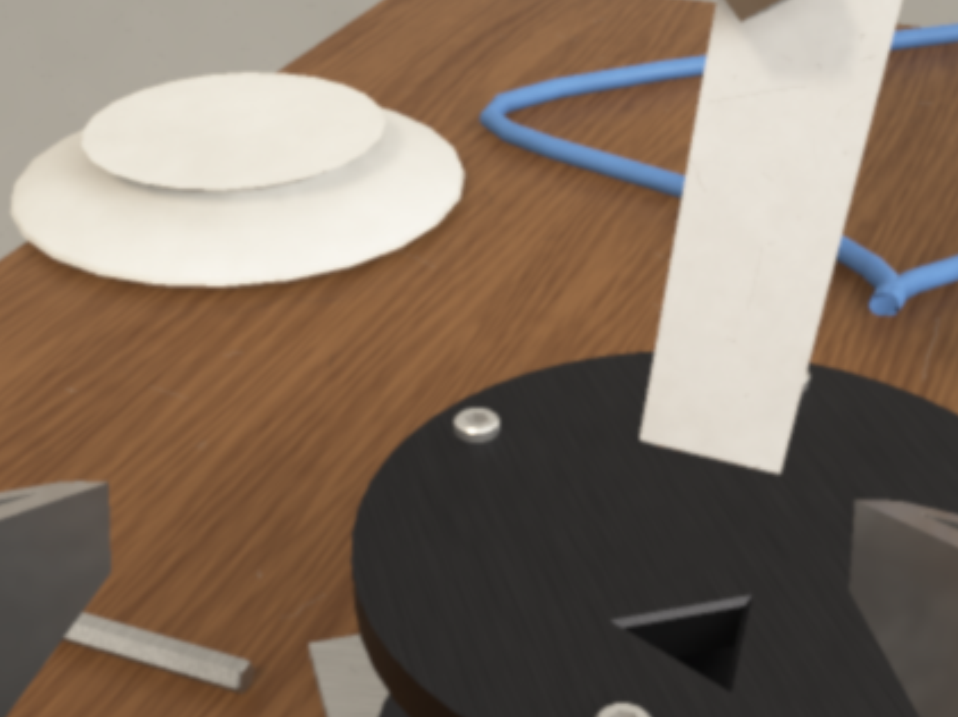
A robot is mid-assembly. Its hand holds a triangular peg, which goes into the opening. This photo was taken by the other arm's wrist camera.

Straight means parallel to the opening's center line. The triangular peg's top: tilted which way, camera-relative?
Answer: Toward the camera.

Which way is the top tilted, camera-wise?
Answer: Toward the camera.

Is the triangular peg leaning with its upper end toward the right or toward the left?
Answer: Its upper end is leaning toward the right.

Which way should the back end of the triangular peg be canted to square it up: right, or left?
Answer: It should be canted left.

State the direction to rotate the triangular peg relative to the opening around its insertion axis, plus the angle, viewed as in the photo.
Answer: clockwise, 29°

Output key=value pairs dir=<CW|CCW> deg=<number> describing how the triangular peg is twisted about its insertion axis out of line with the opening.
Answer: dir=CCW deg=29
